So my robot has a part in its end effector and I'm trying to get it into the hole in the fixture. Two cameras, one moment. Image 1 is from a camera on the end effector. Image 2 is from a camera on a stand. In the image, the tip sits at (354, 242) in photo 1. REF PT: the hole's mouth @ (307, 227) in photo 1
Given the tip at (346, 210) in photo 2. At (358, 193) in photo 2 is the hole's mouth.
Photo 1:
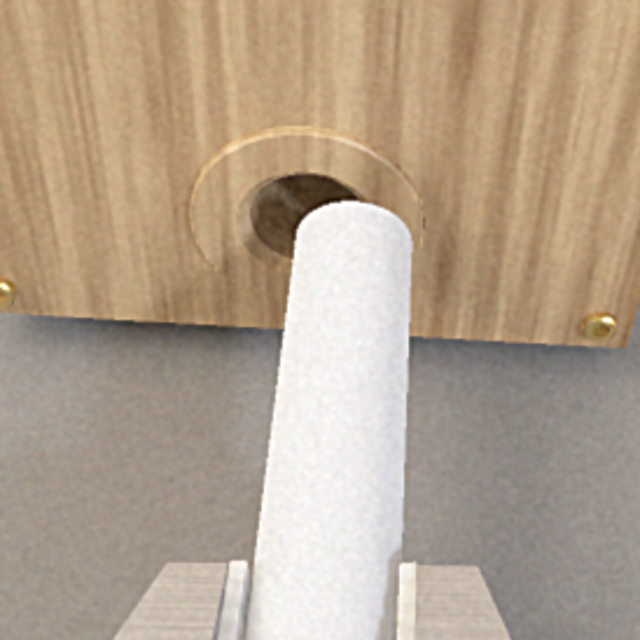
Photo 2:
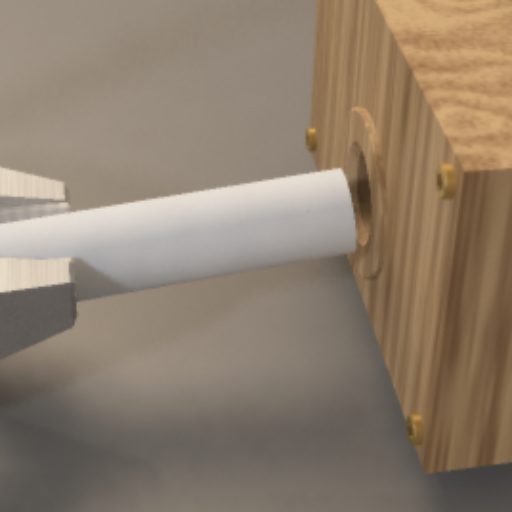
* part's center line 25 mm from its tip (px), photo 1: (342, 386)
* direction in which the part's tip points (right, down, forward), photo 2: [0.97, -0.15, 0.18]
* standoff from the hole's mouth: 4 mm
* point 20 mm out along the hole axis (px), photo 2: (259, 201)
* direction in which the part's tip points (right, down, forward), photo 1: [0.00, -0.74, 0.67]
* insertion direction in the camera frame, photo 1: [0.00, -0.67, 0.74]
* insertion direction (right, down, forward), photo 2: [0.97, -0.06, 0.23]
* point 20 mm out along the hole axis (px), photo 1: (292, 326)
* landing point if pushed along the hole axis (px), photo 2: (367, 208)
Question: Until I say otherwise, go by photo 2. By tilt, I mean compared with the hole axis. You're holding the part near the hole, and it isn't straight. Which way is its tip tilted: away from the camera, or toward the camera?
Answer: toward
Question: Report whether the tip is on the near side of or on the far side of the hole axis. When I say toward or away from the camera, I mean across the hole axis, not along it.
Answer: near side
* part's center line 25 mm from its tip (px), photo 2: (218, 232)
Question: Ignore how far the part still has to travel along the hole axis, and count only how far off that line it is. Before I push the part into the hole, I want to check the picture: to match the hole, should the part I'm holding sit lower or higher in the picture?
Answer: higher
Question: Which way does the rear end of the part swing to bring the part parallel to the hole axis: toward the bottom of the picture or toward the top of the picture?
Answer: up
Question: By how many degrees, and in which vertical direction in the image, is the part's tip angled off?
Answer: 5° up
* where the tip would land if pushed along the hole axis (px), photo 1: (356, 223)
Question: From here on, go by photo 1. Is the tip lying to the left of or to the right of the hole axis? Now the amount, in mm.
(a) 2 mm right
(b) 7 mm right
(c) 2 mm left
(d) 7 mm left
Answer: b
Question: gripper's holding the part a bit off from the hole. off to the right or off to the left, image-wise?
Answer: to the right
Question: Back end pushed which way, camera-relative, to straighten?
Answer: Toward the camera.
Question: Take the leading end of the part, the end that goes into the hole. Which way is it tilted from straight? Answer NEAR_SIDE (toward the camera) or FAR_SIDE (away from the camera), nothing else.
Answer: NEAR_SIDE
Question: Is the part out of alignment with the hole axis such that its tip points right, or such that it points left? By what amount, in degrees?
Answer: 1 degree left
